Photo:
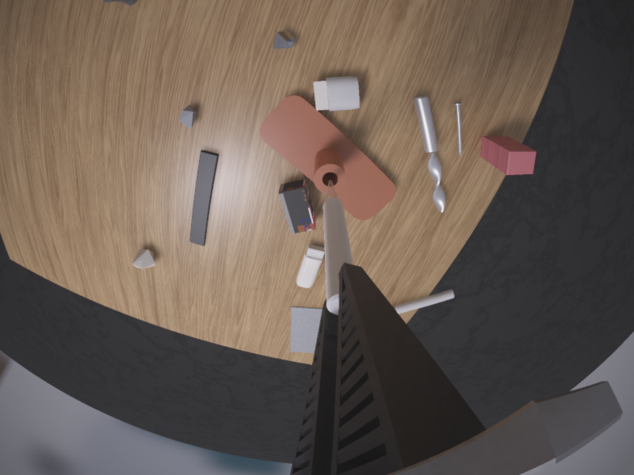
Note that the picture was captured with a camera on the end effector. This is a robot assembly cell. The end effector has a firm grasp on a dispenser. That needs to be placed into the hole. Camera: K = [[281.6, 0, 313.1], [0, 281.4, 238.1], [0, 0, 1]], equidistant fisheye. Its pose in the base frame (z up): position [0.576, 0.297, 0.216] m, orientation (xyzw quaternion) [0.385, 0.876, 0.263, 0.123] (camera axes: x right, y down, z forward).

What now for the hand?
It's lined up and straight, so slide it straight in.
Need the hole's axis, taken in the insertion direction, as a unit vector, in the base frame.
[0.00, 0.00, -1.00]
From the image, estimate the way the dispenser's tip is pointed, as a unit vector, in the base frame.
[0.00, 0.00, -1.00]
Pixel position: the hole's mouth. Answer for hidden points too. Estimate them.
[330, 179]
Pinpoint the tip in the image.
[330, 181]
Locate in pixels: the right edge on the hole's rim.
[338, 178]
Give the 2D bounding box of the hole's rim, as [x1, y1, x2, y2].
[322, 172, 338, 186]
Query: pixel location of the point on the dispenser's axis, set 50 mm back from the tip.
[334, 216]
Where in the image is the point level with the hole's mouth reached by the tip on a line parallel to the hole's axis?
[330, 179]
